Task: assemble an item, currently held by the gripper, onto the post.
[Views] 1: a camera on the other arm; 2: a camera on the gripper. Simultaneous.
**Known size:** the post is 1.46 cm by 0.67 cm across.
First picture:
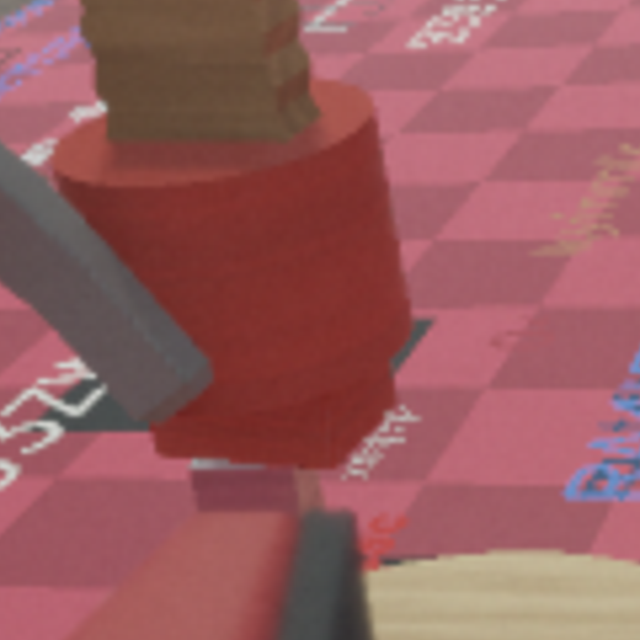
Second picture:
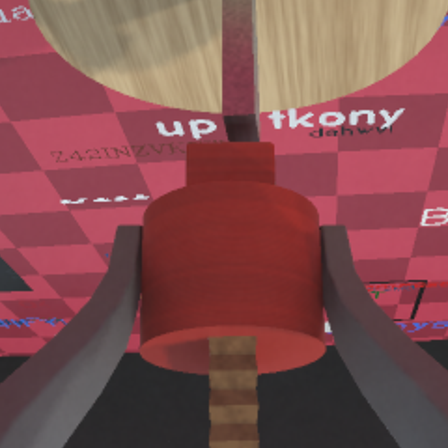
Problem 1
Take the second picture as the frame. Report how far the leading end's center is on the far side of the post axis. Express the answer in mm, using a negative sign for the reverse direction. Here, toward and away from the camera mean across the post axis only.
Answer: +6.9
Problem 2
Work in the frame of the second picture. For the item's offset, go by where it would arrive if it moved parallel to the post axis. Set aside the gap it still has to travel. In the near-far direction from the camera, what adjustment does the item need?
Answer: Move it nearer the camera.
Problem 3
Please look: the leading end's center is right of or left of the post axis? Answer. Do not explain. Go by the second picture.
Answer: left
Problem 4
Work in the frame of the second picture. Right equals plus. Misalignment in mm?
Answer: -2.7 mm
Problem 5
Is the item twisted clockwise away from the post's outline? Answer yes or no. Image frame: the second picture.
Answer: Yes
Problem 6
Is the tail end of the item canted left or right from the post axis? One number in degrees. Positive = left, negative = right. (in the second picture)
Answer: 0
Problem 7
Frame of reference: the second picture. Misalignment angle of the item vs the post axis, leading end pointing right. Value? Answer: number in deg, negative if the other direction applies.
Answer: 0
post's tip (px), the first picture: [250, 454]
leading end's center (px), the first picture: [278, 429]
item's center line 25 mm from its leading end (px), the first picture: [239, 247]
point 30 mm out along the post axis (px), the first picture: [202, 241]
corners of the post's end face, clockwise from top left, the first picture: [209, 441], [312, 442], [292, 467], [187, 466]
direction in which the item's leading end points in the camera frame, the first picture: [0.11, 0.91, 0.40]
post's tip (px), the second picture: [242, 132]
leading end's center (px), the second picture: [230, 170]
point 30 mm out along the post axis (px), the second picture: [244, 265]
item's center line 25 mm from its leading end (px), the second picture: [231, 280]
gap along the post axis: 5.5 mm
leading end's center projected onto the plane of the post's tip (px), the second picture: [230, 148]
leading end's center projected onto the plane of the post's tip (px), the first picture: [287, 467]
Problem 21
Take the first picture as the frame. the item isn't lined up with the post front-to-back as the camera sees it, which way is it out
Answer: forward, toward the camera
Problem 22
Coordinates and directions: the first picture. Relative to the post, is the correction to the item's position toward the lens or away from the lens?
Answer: Away from the lens
